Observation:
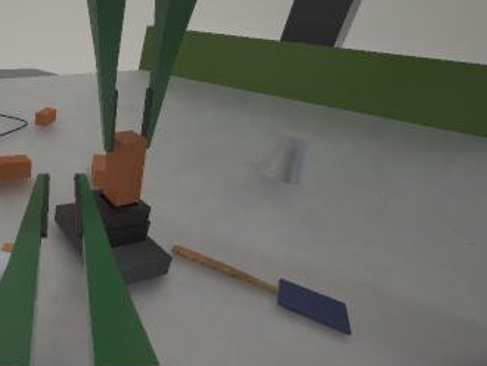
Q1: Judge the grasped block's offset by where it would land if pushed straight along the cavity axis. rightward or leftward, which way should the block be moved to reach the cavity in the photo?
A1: leftward

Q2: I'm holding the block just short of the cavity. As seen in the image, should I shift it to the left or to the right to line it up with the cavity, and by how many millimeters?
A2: To the left, 2.0 mm

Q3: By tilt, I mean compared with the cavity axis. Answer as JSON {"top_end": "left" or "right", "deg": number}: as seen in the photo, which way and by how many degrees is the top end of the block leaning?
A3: {"top_end": "left", "deg": 5}

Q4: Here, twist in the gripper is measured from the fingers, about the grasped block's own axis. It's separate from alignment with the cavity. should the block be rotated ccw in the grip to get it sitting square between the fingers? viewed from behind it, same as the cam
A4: no

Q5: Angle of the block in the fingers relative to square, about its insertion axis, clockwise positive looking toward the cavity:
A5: -10°

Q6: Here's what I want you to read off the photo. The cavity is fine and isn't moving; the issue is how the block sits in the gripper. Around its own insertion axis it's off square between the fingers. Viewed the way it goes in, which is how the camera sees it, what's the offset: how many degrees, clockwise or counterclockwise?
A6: 10 degrees counterclockwise
